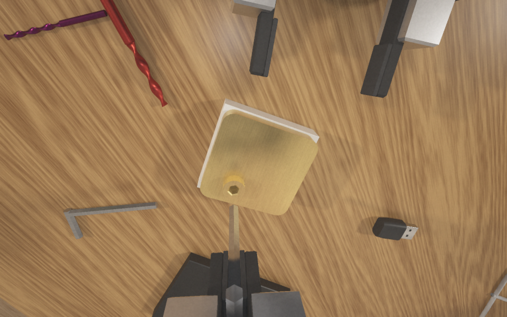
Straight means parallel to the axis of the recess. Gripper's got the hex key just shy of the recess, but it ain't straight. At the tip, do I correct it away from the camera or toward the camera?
Away
